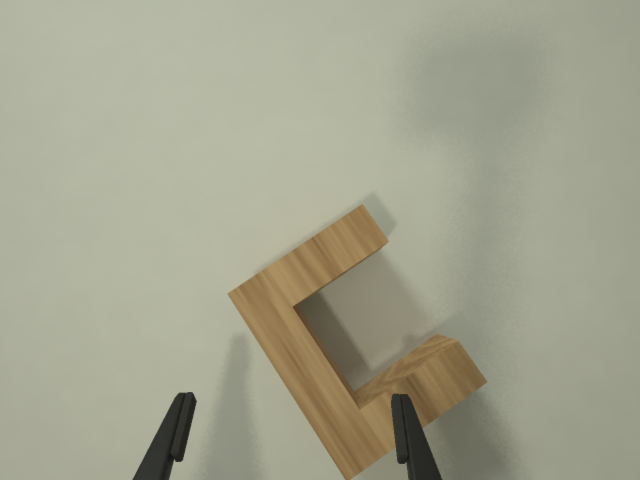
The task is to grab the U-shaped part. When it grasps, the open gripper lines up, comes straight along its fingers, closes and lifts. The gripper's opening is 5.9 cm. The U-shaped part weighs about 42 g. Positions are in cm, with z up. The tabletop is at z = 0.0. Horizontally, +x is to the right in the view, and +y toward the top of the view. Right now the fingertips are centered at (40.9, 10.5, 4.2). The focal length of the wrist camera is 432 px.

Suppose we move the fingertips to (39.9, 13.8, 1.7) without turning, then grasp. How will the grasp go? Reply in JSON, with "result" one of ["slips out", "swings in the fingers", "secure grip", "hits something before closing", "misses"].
{"result": "secure grip"}

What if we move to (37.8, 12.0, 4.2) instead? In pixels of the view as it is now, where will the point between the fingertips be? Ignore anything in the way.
(191, 346)

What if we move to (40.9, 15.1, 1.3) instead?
(300, 256)
